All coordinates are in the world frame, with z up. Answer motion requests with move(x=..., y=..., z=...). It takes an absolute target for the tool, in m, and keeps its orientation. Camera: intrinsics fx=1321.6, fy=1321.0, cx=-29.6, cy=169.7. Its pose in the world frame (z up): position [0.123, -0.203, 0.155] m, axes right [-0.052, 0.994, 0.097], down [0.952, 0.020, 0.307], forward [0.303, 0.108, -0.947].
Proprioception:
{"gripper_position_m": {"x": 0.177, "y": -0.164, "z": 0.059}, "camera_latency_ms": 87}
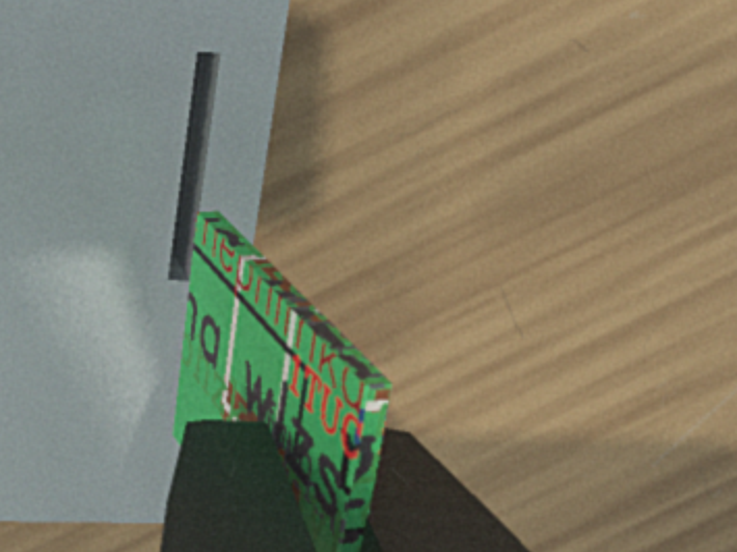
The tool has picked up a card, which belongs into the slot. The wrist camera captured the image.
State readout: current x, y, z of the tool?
{"x": 0.177, "y": -0.164, "z": 0.059}
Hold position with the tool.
move(x=0.177, y=-0.164, z=0.059)
